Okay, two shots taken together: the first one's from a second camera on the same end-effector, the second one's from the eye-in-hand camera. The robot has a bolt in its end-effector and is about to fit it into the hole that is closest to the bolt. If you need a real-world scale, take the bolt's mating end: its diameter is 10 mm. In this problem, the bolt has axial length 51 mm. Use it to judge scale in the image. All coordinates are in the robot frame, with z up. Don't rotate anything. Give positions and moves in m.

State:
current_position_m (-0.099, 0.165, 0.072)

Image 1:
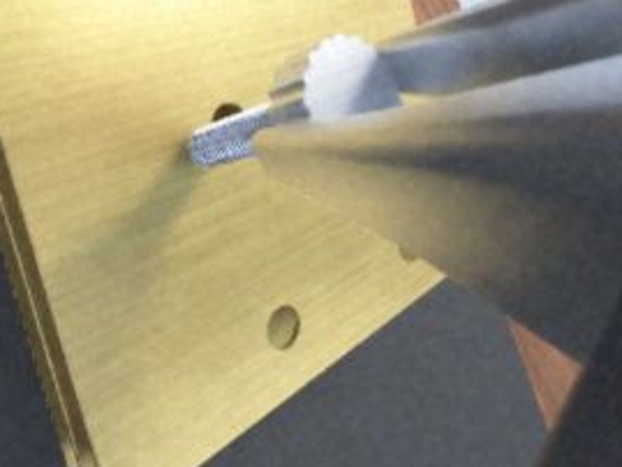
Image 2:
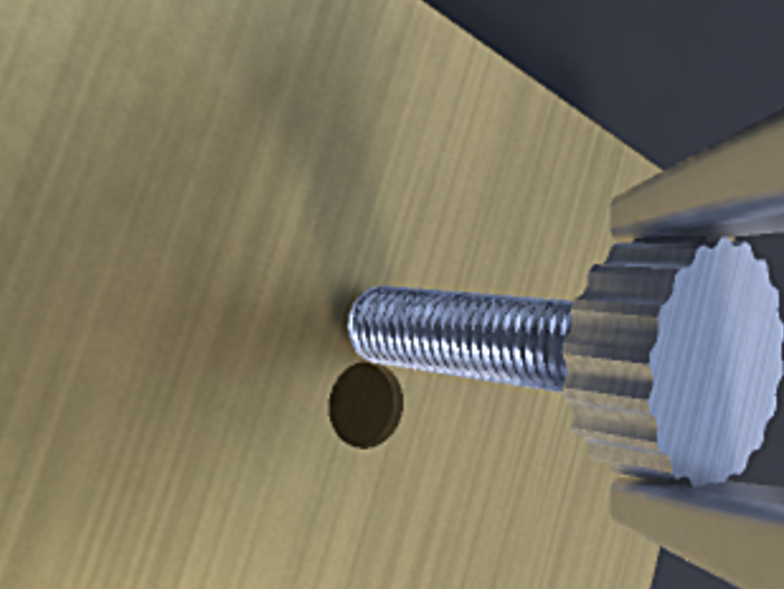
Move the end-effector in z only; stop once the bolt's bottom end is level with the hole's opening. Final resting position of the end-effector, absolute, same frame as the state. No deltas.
(-0.099, 0.165, 0.070)
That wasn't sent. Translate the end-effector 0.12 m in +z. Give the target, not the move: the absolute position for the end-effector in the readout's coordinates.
(-0.099, 0.165, 0.192)
